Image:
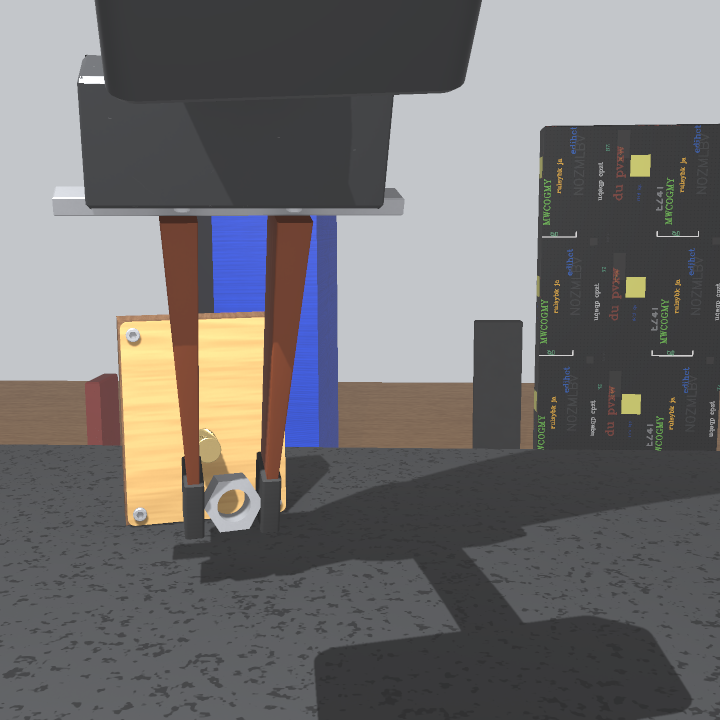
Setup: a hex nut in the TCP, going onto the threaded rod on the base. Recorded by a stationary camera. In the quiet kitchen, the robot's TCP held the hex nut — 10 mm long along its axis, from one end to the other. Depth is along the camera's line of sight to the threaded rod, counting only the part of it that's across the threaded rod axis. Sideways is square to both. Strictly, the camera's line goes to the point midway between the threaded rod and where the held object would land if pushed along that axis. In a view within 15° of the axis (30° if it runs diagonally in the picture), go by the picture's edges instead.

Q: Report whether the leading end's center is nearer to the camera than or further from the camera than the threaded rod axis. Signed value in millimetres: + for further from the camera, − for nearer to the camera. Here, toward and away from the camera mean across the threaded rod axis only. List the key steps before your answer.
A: Leading end at [228, 498], threaded rod at [208, 450]
Gap along the axis ≈ 58.4 mm
Pushed straight on, it lands at [209, 460]
Its miss has a component of 9.1 px further from the camera
Scale that way ≈ 2.16 px/mm
Offset = 9.1 / 2.16 = 4.2 mm
Final answer: 4.2
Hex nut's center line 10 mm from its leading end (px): [234, 505]
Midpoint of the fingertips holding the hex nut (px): [230, 520]
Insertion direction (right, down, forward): [-0.28, -0.13, 0.95]
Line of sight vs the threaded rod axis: 16°
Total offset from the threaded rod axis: 4.5 mm
